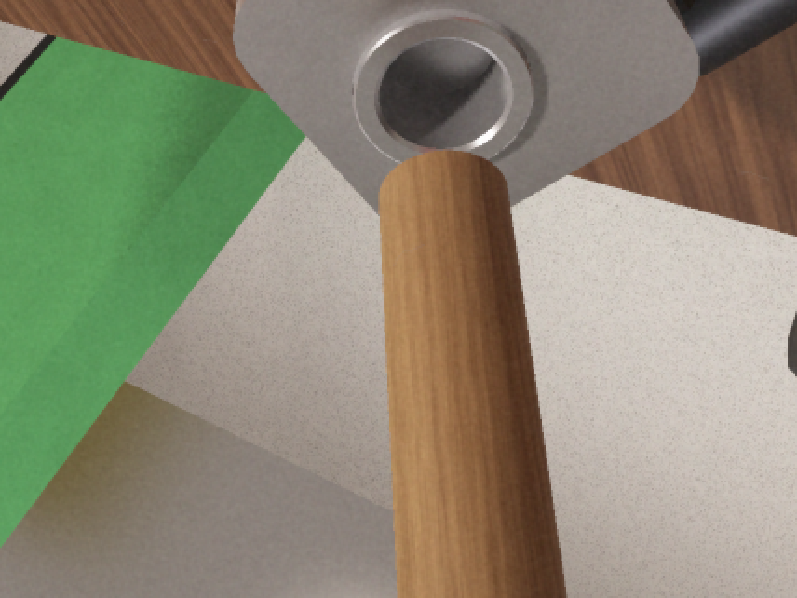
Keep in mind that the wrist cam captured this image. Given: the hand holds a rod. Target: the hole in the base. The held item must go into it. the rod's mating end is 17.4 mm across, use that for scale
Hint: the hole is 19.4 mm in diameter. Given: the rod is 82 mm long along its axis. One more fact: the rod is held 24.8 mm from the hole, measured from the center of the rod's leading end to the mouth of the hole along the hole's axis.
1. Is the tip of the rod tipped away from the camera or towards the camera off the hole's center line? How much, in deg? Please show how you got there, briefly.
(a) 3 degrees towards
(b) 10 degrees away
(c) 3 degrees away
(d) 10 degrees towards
If it were straight, the rod would be seen about 37° from end-on
It's seen about 47° from end-on
Its tail end leans 47 - 37 = 10° away from the camera, so its tip points towards the camera
Answer: d
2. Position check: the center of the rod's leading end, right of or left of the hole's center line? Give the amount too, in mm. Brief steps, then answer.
Tip at (443, 196), hole at (443, 98)
Gap along the axis ≈ 24.8 mm
Pushed straight in, it lands at (432, 98)
Its miss has a component of 11.4 px left
Scale that way ≈ 6.66 px/mm
Offset = 11.4 / 6.66 = 1.7 mm
Answer: 1.7 mm left
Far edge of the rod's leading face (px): (449, 238)
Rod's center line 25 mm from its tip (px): (457, 347)
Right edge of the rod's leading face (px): (507, 189)
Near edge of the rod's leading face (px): (437, 150)
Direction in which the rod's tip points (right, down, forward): [-0.07, -0.72, 0.70]
